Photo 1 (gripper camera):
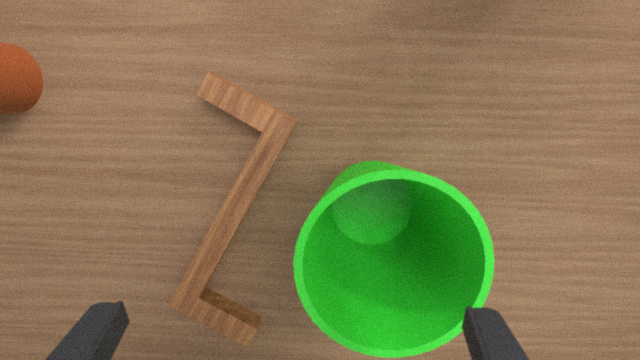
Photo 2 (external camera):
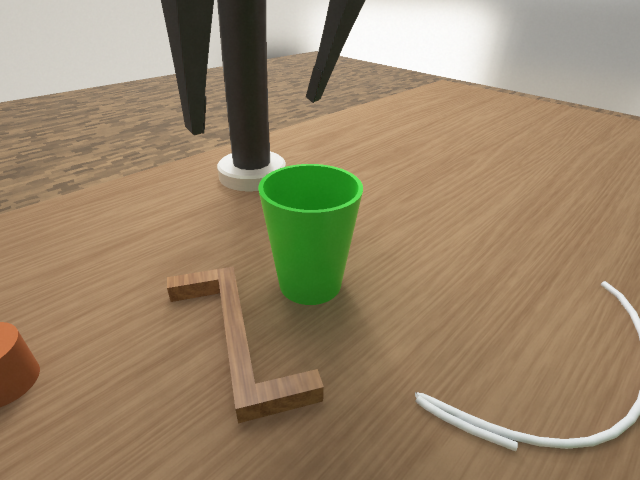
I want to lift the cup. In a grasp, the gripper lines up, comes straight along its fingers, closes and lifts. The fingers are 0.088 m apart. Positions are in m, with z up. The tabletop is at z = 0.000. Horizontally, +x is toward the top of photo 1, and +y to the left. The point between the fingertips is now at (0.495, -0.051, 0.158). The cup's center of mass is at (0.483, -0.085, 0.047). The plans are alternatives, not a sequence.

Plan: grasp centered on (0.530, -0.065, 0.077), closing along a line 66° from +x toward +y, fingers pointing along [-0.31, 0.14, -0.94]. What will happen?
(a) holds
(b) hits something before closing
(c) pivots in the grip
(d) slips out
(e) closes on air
b

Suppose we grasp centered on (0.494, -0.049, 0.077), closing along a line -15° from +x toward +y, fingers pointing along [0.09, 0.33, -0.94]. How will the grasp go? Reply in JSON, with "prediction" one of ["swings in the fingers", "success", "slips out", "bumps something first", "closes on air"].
{"prediction": "slips out"}

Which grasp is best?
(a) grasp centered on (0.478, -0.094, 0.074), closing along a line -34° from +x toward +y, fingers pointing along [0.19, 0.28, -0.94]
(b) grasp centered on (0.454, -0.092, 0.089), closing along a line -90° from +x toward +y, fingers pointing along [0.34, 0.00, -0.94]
(a)

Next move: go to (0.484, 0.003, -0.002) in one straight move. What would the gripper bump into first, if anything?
The cup

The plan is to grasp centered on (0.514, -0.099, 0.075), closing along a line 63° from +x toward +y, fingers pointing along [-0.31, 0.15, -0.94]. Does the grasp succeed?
No.

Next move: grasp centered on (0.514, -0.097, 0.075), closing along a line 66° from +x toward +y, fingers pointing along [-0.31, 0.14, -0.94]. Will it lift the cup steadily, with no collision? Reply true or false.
false

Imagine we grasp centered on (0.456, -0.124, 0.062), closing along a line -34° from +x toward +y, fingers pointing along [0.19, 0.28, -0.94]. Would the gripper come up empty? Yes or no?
Yes

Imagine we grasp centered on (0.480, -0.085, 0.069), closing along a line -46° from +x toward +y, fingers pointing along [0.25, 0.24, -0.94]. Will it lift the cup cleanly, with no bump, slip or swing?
Yes.

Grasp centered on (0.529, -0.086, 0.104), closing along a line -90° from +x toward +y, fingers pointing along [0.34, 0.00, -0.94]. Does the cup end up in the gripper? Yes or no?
No

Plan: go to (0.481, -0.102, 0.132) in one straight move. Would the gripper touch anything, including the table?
No

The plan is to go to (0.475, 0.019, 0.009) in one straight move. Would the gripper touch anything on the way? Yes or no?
Yes
